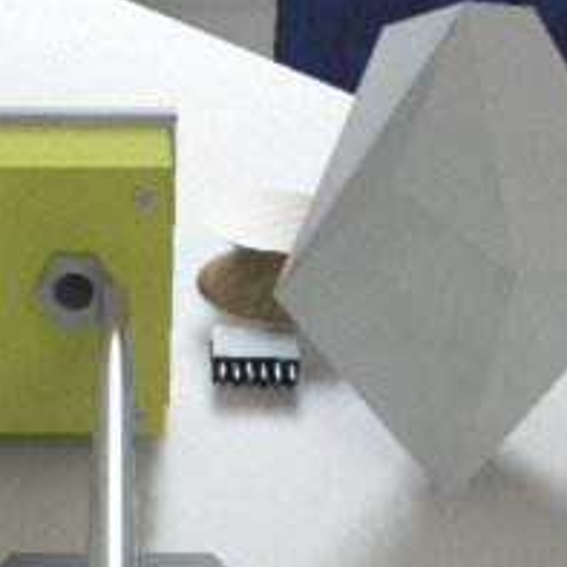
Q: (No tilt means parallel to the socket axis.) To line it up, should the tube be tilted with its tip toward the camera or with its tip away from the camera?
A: Tilt it 3.4° with its tip toward the camera.
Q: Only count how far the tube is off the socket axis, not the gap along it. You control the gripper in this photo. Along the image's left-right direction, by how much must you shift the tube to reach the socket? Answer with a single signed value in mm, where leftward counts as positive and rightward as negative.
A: +8 mm
